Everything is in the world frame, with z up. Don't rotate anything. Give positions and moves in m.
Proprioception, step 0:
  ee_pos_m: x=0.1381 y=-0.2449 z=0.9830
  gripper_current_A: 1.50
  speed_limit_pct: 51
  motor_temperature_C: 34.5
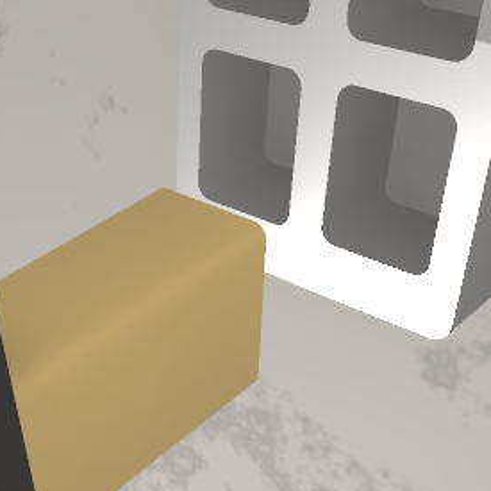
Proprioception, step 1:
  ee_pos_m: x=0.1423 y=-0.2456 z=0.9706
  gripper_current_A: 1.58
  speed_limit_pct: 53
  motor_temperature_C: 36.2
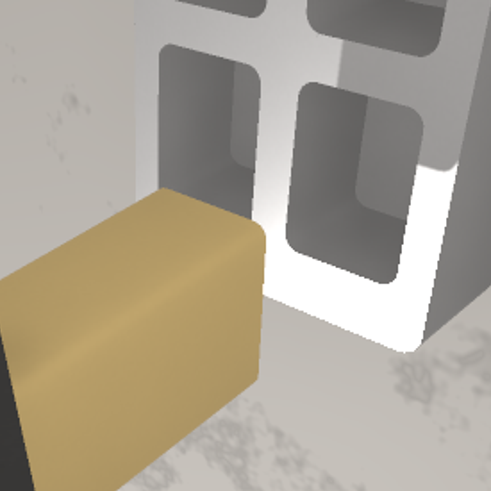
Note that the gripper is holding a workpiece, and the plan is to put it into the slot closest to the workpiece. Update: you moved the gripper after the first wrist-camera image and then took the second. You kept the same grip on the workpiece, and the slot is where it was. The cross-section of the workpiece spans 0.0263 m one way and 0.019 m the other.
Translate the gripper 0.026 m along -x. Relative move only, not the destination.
x=-0.0260 y=0.0000 z=0.0000
